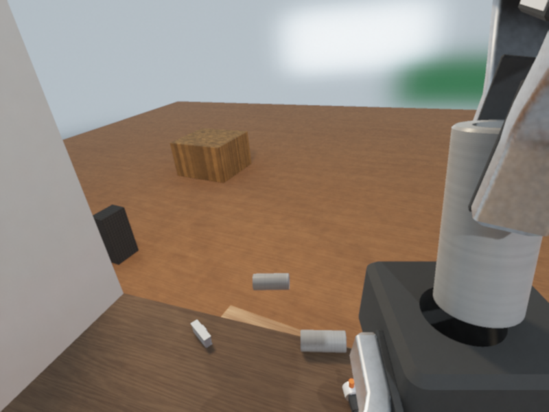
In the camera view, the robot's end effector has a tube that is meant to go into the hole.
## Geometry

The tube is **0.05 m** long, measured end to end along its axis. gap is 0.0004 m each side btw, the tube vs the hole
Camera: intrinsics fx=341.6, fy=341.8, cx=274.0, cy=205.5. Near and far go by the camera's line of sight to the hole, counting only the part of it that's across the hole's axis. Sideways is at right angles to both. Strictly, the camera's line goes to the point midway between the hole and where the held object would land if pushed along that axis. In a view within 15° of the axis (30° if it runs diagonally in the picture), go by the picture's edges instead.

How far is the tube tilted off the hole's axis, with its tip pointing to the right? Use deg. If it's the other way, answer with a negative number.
+9
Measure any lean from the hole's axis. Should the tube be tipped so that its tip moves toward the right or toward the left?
Its tip should move toward the left.
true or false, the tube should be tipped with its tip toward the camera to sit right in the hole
false
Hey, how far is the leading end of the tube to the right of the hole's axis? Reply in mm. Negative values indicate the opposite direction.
+2
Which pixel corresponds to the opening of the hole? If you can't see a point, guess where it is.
(461, 313)
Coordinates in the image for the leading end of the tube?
(476, 301)
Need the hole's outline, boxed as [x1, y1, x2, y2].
[419, 286, 507, 346]
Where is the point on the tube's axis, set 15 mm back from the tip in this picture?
(484, 254)
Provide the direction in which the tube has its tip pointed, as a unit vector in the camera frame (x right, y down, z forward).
[0.06, 0.94, 0.33]
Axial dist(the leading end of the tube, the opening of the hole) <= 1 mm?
no
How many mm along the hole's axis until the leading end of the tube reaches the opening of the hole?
6 mm
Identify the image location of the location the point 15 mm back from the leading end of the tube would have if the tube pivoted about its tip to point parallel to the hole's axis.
(492, 259)
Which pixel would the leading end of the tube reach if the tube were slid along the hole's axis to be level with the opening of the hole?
(471, 315)
